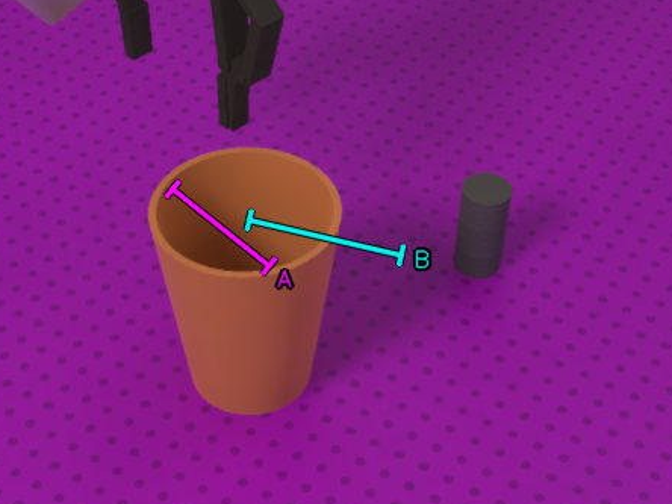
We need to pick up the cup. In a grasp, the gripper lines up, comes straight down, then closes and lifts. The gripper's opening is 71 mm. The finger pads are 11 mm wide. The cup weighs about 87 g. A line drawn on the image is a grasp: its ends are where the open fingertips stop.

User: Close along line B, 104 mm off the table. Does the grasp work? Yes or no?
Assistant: Yes
